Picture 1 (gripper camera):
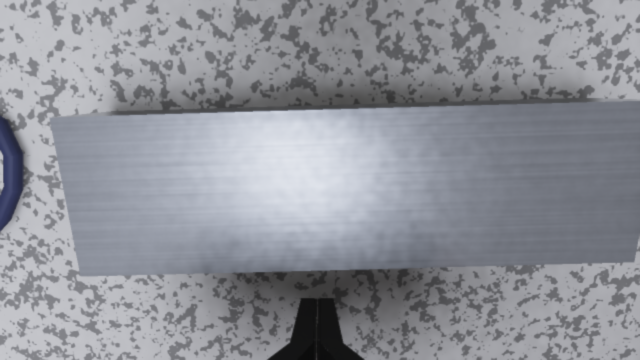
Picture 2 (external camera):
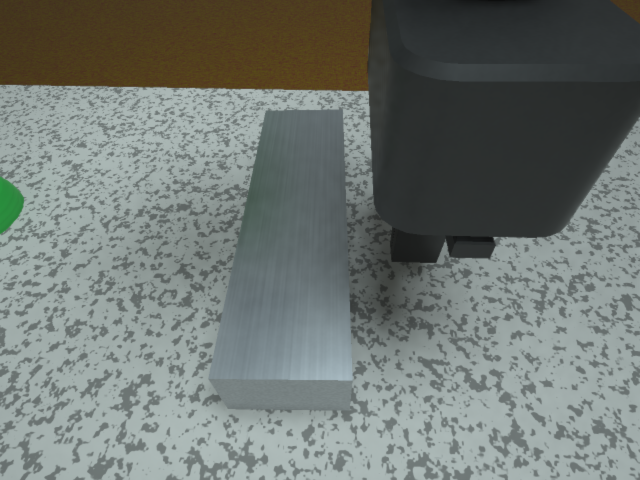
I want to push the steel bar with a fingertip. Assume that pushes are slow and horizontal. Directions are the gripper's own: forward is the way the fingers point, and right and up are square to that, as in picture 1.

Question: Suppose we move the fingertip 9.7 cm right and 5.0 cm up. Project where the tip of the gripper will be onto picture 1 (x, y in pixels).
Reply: [631, 186]

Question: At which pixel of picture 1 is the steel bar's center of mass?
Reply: [351, 180]

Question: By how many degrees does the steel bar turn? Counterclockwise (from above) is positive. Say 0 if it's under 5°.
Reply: 13

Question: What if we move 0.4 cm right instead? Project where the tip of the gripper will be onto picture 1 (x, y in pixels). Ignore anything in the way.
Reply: [328, 323]

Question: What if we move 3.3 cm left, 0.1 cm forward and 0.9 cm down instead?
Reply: [222, 343]

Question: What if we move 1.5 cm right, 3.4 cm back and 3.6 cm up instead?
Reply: [381, 275]

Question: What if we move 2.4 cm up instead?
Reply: [317, 259]
